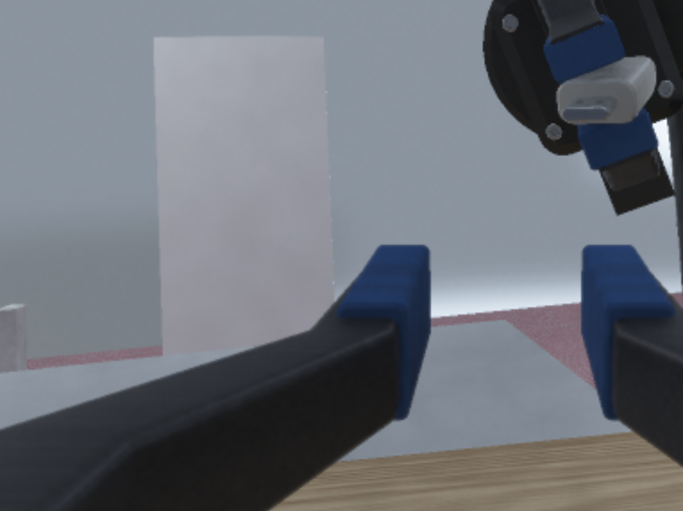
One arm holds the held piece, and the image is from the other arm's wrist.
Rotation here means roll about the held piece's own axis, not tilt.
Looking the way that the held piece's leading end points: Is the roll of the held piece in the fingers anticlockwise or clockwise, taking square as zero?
Anticlockwise

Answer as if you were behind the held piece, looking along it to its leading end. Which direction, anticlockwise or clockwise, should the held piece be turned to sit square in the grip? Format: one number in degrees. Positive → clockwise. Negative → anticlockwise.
16.3

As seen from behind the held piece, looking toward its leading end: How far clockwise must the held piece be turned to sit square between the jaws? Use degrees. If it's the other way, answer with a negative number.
16.3
